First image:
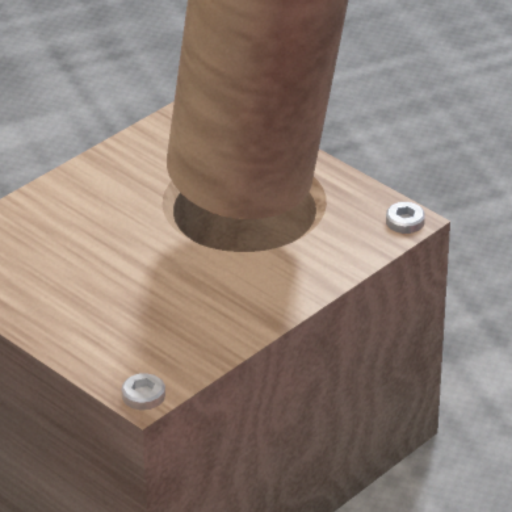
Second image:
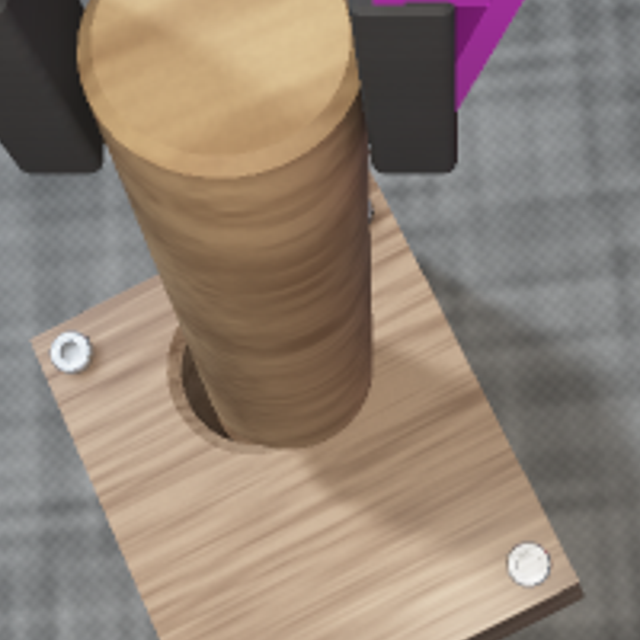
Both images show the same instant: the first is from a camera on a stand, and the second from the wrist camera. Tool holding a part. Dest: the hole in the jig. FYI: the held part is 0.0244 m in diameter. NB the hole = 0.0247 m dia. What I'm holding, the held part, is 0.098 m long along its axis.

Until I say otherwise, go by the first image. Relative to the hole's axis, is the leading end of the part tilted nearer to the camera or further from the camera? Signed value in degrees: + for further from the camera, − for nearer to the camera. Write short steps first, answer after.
If it were straight, the part would be seen about 54° from end-on
It's seen about 48° from end-on
Its back end leans 54 - 48 = 6° nearer to the camera, so its leading end points further from the camera
So: +6
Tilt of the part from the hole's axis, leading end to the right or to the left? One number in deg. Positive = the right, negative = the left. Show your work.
Leading end at (239, 174)
30 mm back along its center line: (262, 32)
If it were straight, that would be at (236, 18)
The difference has a component of 26.0 px to the right
At about 6.41 px/mm, that's 26.0 / 6.41 = 4.1 mm
Its back end leans asin(4.1 / 30) = 8° that way, so its leading end points to the left
So: -8
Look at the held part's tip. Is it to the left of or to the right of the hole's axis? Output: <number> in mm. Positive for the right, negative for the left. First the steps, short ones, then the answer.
Leading end at (239, 174), hole at (244, 201)
Gap along the axis ≈ 12.1 mm
Pushed straight in, it lands at (240, 232)
Its miss has a component of 5.0 px to the left
Scale that way ≈ 5.87 px/mm
Offset = 5.0 / 5.87 = 0.9 mm
So: -0.9
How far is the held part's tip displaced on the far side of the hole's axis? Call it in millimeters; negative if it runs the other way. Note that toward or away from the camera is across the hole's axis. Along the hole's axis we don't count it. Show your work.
The first image: leading end at (239, 174), hole at (244, 201)
The second image: leading end at (289, 370), hole at (256, 364)
Let g be the gap along the axis, d the offset away from the first image's camera, and s the offset to the right in the first image
s ≈ -0.9 mm
In the first image it looks 4.6 mm out along the axis: 0.8 g + 0.6 d = 4.6
In the second image it looks -4.2 mm out along the axis: 0.3 g + 0.88 d + 0.36 s = -4.2
Solving: g = 12.2 mm, d = -8.6 mm
So: -8.6
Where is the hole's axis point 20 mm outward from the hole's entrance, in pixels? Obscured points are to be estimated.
(243, 105)
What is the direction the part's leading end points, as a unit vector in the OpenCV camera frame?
[-0.18, 0.69, 0.71]
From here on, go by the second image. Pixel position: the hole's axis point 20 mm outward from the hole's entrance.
(223, 336)
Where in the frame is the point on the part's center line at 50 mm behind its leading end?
(263, 245)
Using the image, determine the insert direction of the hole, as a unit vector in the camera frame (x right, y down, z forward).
[0.10, 0.21, 0.97]
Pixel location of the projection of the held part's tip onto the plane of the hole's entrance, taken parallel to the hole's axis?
(305, 385)
